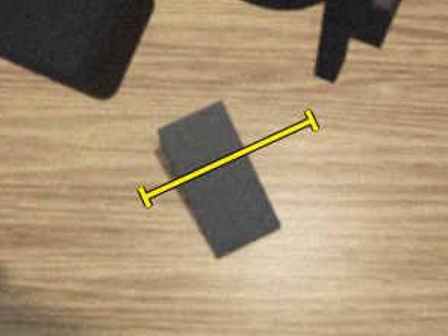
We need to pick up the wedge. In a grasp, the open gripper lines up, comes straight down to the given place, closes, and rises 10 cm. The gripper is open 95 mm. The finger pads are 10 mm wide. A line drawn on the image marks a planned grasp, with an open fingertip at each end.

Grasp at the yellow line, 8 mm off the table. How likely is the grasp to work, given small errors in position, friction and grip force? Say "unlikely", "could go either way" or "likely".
likely
